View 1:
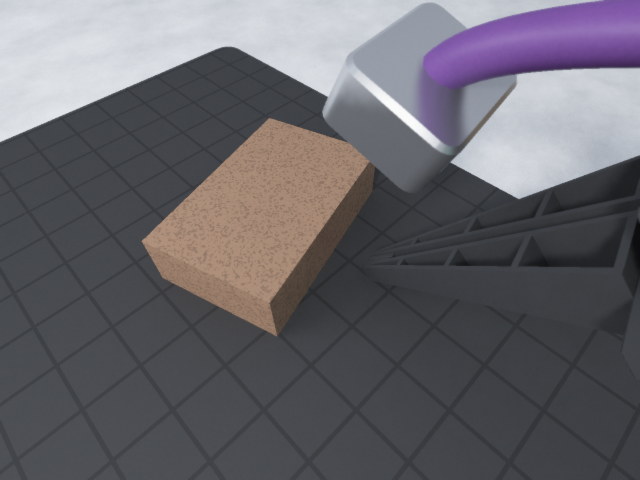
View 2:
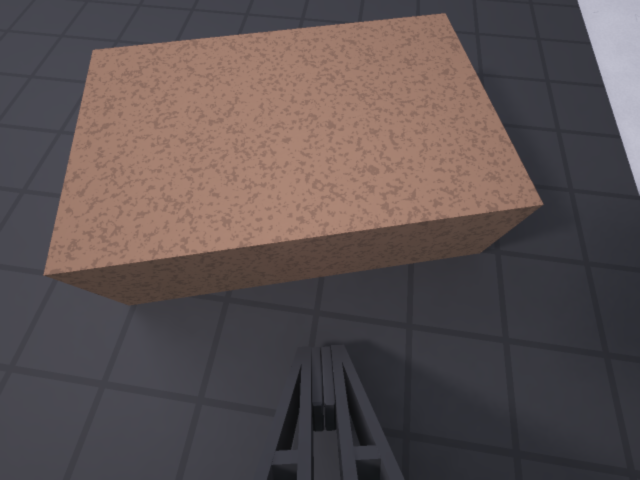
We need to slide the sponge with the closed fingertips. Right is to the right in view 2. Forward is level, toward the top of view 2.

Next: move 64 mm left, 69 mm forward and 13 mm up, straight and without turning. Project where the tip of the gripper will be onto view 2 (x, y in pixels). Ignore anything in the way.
(119, 123)

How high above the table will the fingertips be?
17 mm

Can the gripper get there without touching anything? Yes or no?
No
